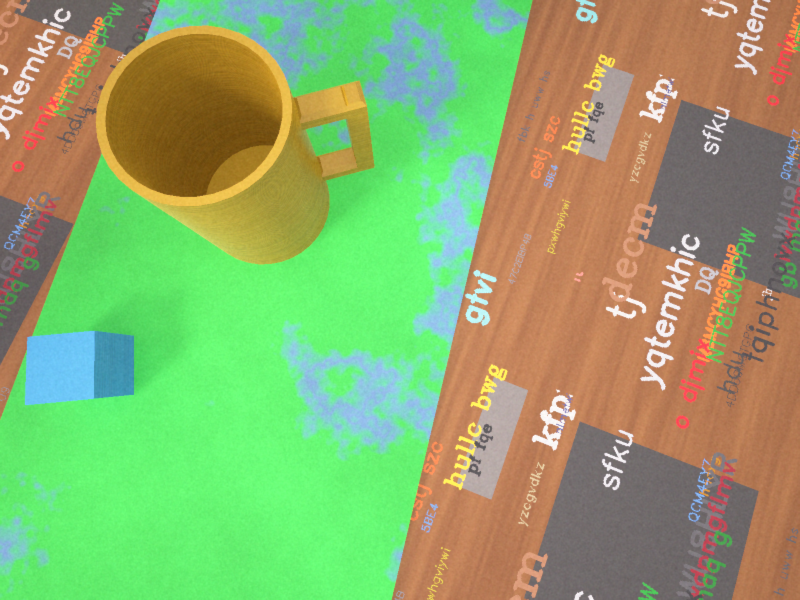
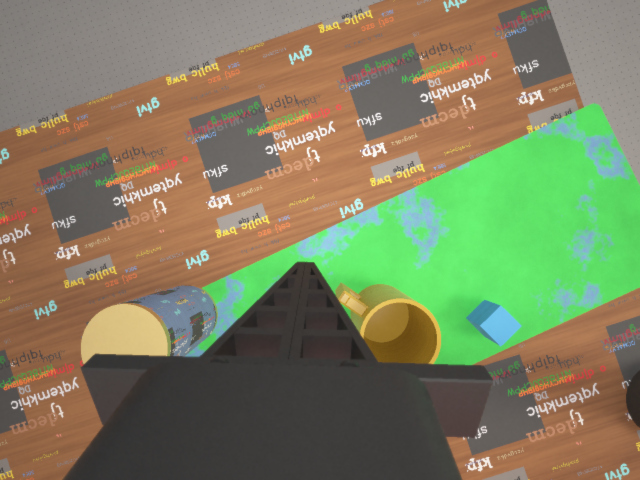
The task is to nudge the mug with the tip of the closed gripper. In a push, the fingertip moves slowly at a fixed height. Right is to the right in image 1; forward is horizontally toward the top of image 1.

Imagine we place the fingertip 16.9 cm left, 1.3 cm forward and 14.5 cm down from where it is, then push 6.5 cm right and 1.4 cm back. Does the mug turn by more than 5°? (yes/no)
yes
